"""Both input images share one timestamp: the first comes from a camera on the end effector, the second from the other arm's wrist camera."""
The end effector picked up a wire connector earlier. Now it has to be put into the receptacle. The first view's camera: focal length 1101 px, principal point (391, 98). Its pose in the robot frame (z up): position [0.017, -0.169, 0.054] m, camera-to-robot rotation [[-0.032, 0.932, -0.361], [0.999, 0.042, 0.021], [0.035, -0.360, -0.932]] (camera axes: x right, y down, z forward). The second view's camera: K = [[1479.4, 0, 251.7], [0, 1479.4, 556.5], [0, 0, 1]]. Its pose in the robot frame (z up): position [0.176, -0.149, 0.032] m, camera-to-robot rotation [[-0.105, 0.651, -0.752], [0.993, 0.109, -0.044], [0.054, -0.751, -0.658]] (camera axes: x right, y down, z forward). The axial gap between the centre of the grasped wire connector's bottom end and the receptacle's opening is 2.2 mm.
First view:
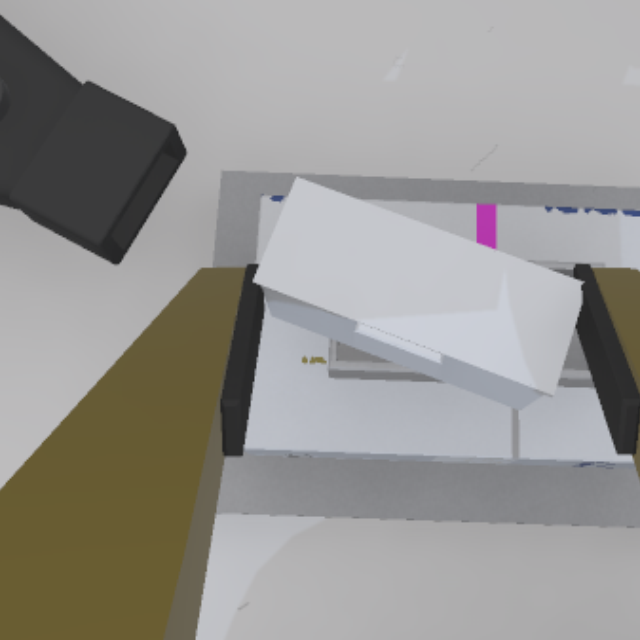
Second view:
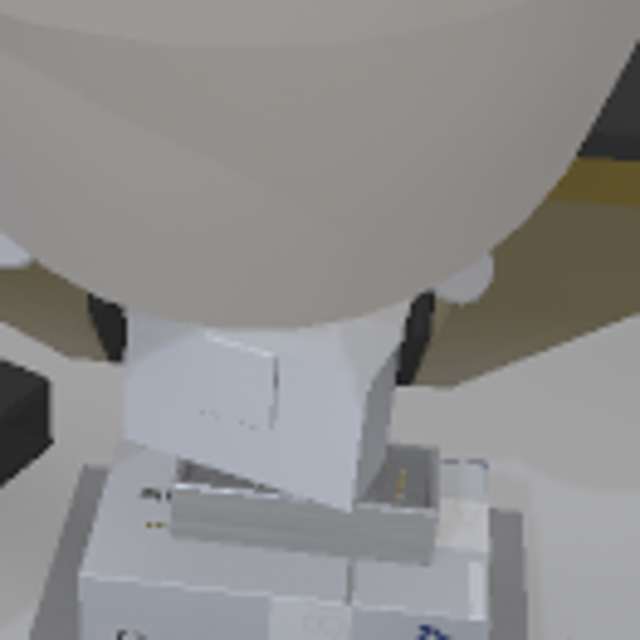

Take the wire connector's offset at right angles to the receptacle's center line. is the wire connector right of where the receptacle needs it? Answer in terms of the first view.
no

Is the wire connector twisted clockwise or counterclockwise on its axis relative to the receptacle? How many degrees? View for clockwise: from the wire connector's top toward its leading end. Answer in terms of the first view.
Clockwise, 18°

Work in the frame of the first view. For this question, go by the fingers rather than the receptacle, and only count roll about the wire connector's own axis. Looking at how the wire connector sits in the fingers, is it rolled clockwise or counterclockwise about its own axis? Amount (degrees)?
Clockwise, 21°

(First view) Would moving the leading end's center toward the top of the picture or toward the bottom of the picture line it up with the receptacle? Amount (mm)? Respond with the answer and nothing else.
Up, 0.8 mm

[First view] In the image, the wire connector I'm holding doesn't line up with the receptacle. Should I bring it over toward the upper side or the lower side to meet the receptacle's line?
upper
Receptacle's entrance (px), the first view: (469, 314)
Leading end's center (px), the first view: (411, 317)
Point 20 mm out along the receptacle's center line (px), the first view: (484, 288)
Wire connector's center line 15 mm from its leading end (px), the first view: (416, 297)
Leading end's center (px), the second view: (254, 452)
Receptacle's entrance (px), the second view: (309, 465)
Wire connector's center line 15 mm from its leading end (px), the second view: (259, 374)
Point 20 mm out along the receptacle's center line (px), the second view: (320, 361)
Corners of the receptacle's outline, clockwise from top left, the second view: (194, 424), (433, 449), (432, 507), (181, 480)
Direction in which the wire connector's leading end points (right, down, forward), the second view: [-0.05, 0.75, 0.66]
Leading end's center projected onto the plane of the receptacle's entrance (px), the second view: (253, 463)
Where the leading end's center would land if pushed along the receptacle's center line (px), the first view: (410, 319)

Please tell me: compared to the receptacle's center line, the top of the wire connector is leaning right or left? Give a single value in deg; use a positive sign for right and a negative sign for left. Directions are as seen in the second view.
0
